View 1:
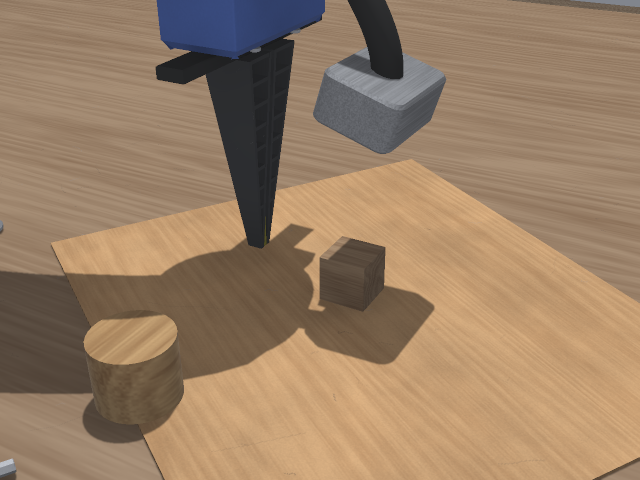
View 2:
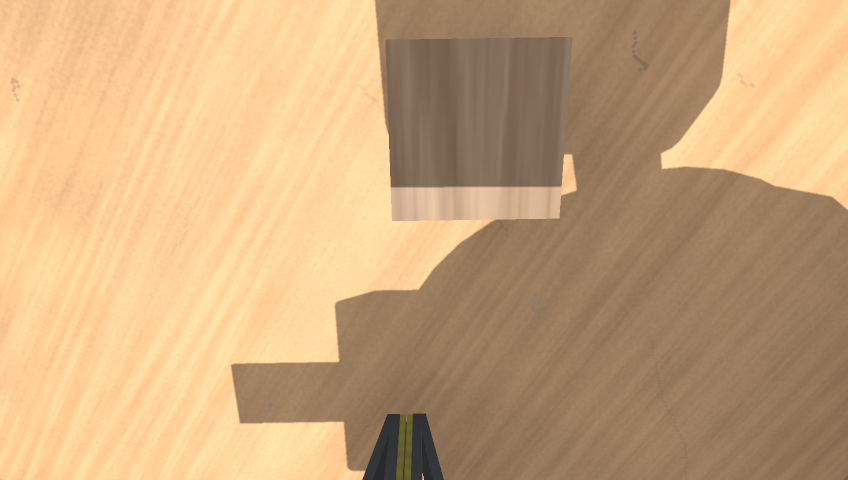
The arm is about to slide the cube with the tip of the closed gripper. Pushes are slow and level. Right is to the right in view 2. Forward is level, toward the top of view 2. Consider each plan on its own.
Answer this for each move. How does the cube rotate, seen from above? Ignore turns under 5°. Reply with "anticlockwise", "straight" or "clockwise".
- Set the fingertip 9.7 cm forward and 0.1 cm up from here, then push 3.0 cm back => anticlockwise
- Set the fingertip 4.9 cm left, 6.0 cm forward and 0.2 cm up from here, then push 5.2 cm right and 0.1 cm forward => straight
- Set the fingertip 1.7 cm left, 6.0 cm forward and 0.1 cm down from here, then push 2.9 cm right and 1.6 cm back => anticlockwise
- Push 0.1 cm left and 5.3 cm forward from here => clockwise
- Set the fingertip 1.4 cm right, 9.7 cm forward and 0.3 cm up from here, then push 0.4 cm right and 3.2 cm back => clockwise
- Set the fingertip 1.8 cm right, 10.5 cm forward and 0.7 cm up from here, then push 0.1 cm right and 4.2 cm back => clockwise
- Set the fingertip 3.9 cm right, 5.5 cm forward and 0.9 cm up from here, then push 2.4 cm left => clockwise
